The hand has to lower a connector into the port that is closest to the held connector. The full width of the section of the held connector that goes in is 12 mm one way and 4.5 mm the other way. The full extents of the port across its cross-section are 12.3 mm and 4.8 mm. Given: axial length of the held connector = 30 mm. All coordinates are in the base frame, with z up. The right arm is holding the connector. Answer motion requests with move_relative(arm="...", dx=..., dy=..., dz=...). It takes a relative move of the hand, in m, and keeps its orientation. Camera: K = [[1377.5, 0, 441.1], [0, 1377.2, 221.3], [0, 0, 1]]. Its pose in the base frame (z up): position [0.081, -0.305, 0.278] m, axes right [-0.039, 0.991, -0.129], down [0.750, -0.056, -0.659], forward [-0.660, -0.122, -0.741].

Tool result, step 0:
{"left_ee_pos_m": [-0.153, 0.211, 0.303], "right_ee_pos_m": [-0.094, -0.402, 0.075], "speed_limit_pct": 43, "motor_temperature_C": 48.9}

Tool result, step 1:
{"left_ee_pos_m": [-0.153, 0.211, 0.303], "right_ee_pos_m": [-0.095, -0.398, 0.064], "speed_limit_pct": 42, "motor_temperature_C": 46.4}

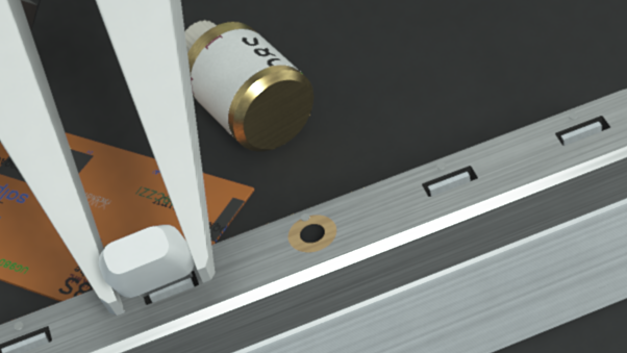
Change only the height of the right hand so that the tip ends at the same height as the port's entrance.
move_relative(arm="right", dx=0.000, dy=0.000, dz=-0.003)
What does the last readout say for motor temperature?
46.4 C
